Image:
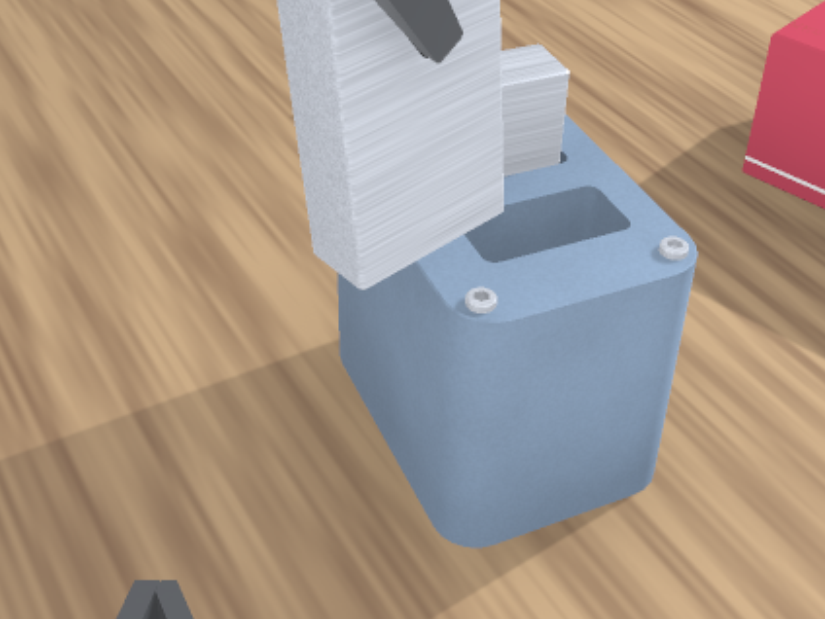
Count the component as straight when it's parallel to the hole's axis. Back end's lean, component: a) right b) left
b
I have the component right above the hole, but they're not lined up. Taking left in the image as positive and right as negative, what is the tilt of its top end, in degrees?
4°
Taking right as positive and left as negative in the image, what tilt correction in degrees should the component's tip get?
-4°
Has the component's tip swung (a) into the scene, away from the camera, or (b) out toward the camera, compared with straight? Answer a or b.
a
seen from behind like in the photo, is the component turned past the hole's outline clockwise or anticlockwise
anticlockwise
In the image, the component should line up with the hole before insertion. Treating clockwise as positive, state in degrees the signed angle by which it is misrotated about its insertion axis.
-16°
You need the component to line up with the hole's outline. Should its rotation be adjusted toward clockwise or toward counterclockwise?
It should be adjusted toward clockwise.
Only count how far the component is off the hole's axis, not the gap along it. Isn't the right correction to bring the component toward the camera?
No
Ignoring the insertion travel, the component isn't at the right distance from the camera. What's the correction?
Move it farther from the camera.
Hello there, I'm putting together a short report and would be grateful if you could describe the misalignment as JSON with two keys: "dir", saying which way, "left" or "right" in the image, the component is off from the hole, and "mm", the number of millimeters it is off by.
{"dir": "left", "mm": 21}
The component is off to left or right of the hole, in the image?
Left
